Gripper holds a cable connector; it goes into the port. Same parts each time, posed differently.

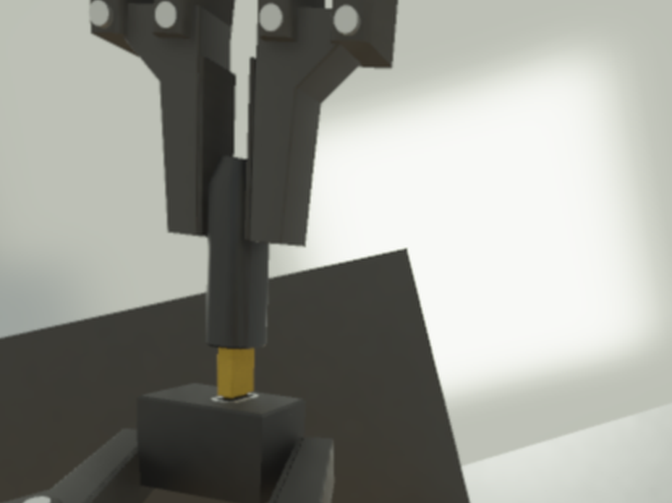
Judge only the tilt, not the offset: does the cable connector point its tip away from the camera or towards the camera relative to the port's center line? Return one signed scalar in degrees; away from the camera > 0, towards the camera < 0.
0

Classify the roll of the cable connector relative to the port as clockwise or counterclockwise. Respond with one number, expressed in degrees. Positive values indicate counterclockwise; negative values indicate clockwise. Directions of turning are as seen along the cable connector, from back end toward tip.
0

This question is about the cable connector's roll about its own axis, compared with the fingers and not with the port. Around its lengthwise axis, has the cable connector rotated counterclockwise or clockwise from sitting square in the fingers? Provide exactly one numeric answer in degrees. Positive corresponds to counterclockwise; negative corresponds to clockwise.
0

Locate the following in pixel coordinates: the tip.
[235, 393]

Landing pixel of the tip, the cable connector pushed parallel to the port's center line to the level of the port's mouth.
[235, 397]

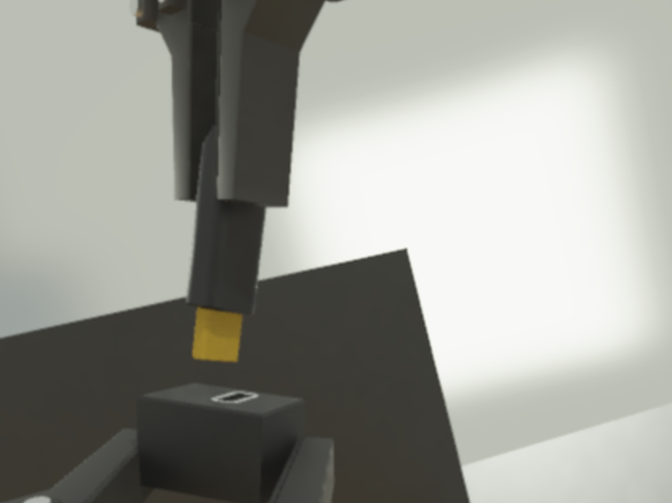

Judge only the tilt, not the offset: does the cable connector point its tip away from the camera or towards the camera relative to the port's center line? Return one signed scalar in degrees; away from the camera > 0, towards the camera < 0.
-4

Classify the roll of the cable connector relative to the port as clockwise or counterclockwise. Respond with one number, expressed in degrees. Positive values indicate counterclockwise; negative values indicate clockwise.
-19

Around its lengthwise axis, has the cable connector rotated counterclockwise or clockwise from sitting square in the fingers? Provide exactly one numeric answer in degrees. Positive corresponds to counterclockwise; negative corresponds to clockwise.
13

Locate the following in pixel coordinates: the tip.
[215, 359]

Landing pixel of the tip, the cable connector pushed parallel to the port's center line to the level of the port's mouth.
[214, 396]

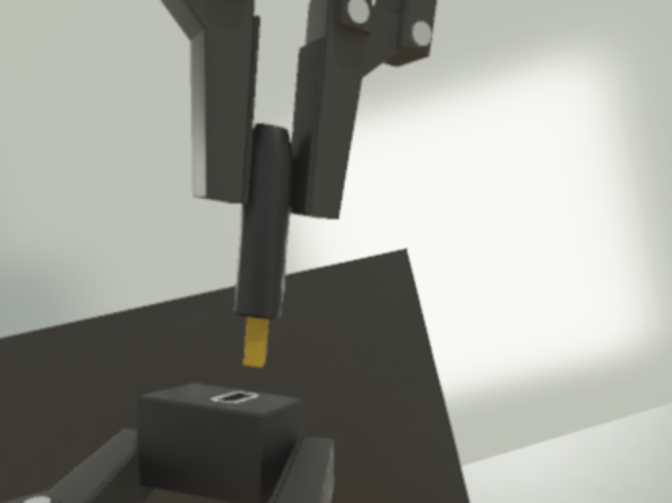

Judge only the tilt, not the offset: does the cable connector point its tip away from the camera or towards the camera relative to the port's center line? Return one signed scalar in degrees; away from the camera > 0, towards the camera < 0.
1

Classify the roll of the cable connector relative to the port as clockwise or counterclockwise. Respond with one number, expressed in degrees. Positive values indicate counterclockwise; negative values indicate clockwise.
23

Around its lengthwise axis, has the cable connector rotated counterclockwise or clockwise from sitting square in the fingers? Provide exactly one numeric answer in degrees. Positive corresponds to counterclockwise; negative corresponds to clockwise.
-22

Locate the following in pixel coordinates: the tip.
[254, 363]

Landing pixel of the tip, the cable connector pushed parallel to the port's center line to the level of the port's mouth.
[253, 398]

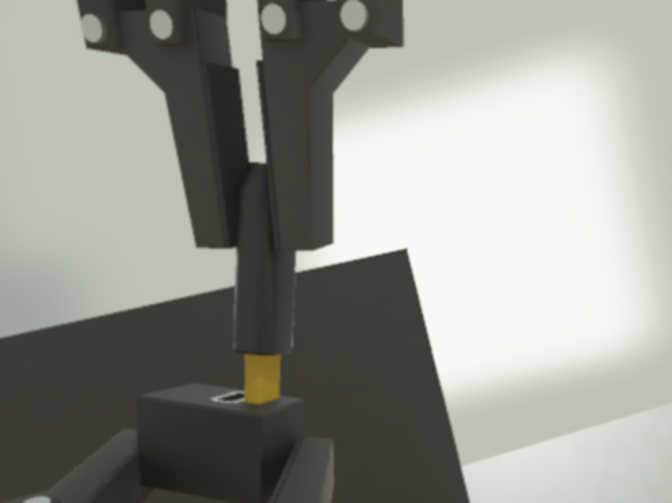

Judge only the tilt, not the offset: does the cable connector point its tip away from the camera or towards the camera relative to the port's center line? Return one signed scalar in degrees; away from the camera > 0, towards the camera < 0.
-1

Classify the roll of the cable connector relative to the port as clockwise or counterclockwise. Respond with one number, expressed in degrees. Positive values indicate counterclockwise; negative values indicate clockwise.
0

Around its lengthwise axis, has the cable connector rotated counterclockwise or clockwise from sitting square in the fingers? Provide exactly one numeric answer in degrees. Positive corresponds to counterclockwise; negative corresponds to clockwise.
0

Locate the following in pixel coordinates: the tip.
[262, 400]

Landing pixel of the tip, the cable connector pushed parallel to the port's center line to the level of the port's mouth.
[262, 401]

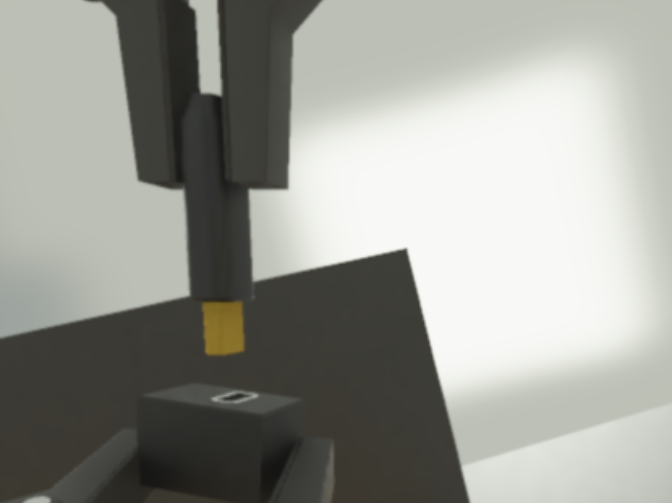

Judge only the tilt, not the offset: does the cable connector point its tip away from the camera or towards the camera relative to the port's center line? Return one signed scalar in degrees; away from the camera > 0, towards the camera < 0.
-2

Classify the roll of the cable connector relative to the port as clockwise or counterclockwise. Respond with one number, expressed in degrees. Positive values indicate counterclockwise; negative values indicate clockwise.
1

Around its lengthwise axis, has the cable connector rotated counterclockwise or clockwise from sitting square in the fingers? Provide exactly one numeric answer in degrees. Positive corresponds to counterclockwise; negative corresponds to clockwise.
-4

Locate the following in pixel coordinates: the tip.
[225, 353]

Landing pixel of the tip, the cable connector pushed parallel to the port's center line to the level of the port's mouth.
[224, 403]

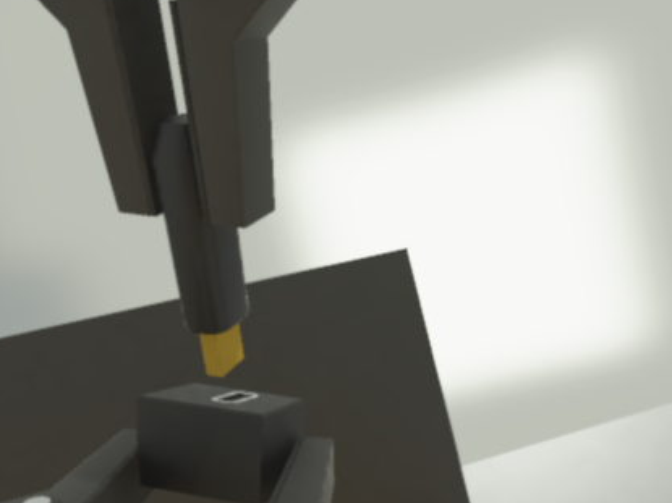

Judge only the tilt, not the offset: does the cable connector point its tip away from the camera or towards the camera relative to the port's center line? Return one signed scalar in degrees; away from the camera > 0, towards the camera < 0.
19

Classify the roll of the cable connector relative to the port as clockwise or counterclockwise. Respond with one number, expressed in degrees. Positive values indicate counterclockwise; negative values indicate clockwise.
0

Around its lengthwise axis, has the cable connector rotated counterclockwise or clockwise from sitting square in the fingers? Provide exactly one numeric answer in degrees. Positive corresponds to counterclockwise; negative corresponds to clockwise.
0

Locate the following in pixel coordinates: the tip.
[225, 366]

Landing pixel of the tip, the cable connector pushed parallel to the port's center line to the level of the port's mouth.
[225, 400]
